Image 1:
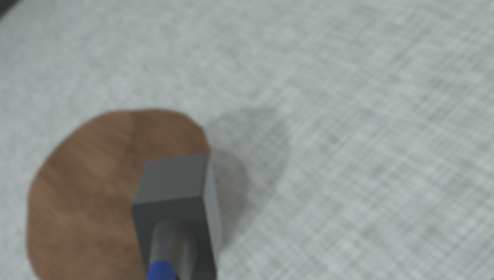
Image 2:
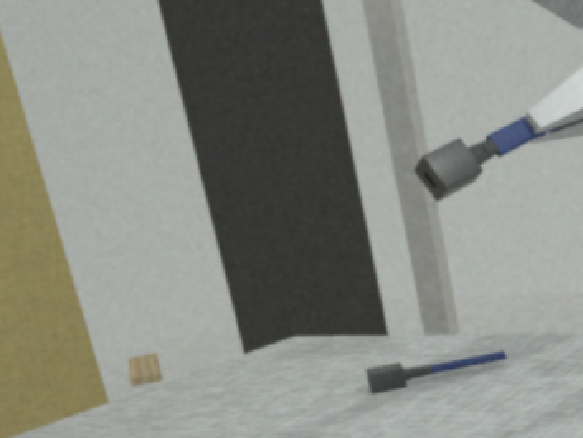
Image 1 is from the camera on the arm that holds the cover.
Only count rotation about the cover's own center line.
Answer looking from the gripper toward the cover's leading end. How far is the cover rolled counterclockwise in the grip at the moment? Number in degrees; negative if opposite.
+7
